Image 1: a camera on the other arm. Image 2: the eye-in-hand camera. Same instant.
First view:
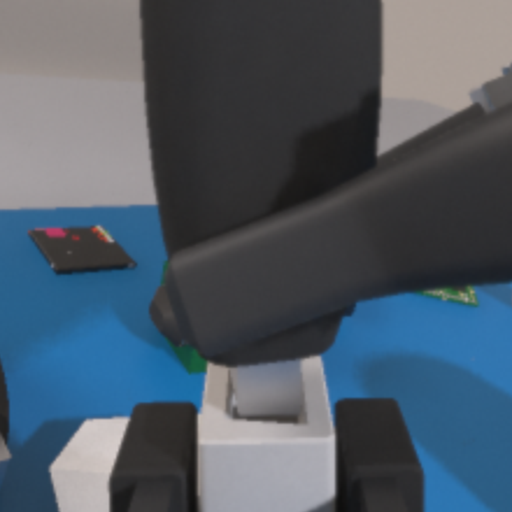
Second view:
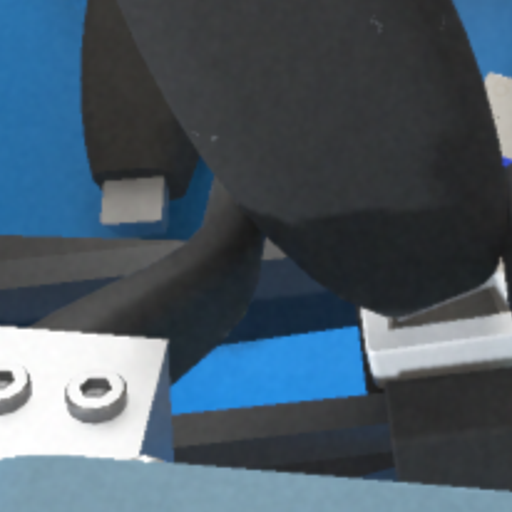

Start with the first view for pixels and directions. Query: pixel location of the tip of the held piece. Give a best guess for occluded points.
(261, 385)
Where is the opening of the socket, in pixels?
(265, 391)
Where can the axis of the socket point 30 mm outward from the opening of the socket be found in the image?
(262, 172)
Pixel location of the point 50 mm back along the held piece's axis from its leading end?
(254, 22)
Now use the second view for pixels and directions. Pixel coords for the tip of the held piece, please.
(439, 280)
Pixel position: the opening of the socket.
(445, 287)
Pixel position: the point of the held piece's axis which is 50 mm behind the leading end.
(314, 47)
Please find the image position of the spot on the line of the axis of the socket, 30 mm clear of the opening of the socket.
(431, 157)
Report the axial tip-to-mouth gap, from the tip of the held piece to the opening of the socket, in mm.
1.2 mm
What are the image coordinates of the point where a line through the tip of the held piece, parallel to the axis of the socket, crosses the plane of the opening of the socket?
(440, 284)
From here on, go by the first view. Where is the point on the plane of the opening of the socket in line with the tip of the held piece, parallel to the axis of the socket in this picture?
(261, 394)
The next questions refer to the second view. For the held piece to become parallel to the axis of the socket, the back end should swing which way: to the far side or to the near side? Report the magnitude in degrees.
0°
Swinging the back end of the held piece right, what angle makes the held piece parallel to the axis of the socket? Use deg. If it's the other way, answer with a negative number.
11
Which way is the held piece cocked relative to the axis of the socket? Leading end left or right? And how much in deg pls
right, 11°
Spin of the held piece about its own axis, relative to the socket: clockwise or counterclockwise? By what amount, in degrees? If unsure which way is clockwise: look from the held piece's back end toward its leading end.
counterclockwise, 9°
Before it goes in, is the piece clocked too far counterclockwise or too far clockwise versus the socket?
counterclockwise
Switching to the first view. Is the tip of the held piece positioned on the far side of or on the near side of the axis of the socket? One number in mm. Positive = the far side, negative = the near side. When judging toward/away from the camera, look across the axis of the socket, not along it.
-0.7
